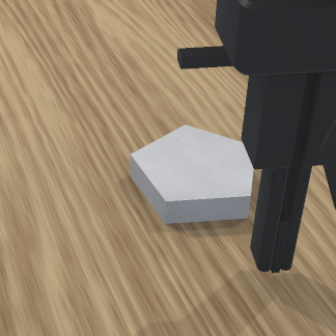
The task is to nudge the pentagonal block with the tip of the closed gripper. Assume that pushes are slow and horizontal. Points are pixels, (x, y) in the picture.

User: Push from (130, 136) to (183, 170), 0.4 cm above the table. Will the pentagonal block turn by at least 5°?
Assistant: No.
